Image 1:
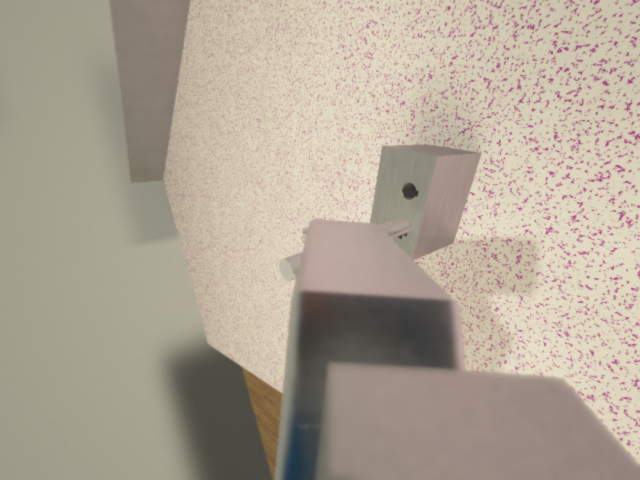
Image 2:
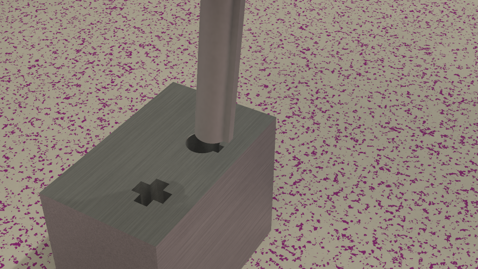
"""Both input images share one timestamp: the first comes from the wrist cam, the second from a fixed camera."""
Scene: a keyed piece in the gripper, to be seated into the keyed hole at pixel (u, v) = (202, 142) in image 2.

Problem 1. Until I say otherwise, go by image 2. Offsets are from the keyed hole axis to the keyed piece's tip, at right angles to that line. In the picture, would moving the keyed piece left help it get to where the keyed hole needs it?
Yes

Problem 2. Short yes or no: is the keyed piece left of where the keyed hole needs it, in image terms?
No

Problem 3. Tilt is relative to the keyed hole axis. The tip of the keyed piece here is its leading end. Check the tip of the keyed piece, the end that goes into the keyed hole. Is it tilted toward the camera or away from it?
Away from it

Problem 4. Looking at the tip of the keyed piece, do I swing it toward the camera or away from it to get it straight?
Toward

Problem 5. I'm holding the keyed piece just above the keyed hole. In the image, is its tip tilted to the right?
No

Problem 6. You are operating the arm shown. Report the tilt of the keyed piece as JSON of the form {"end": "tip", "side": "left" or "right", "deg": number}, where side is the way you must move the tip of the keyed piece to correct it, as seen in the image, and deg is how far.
{"end": "tip", "side": "right", "deg": 4}

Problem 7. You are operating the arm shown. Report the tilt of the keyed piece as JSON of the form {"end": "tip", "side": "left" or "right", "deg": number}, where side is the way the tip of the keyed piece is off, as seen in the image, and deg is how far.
{"end": "tip", "side": "left", "deg": 4}

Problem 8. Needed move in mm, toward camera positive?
-18.8 mm

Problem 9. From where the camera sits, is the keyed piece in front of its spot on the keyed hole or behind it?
in front

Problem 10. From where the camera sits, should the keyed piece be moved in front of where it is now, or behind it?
behind
